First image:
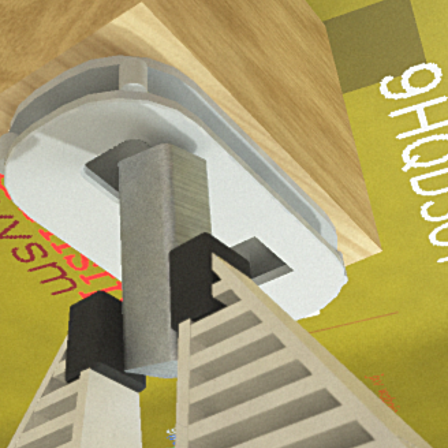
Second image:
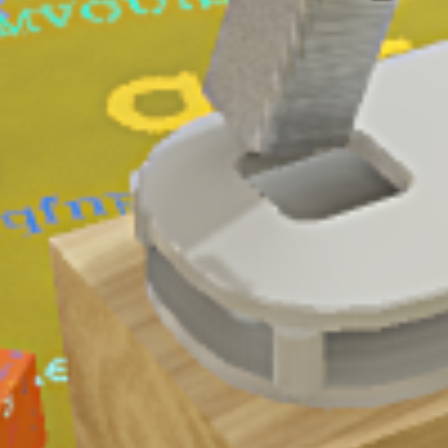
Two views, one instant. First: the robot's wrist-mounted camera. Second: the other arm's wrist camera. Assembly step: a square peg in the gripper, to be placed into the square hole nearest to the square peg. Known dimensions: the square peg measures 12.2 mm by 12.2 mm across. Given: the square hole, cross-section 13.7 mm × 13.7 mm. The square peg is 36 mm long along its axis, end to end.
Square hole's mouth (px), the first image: (129, 173)
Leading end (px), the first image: (162, 162)
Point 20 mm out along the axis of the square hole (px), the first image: (129, 262)
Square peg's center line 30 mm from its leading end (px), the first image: (171, 331)
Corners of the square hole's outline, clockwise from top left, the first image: (77, 170), (135, 137), (181, 177), (124, 207)
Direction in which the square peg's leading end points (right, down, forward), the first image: [-0.04, -0.91, 0.41]
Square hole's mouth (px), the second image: (324, 172)
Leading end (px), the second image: (275, 116)
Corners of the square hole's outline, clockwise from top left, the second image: (232, 160), (348, 124), (418, 184), (299, 223)
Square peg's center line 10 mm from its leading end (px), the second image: (302, 31)
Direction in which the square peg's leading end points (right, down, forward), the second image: [-0.32, 0.69, 0.65]
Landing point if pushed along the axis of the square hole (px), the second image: (276, 139)
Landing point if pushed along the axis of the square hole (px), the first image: (162, 151)
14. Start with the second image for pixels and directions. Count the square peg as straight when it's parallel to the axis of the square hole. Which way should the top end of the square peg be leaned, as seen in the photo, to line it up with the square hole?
Left
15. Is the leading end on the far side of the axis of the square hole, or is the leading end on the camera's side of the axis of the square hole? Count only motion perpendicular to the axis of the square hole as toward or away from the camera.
Far side
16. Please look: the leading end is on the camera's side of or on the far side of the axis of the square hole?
Far side
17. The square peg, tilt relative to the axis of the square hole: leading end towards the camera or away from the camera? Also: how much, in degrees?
Away, 1°
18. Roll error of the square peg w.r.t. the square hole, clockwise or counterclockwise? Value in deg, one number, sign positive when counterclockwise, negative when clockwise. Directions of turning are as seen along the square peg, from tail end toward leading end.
5
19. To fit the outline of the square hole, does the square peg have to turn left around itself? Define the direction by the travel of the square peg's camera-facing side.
Yes
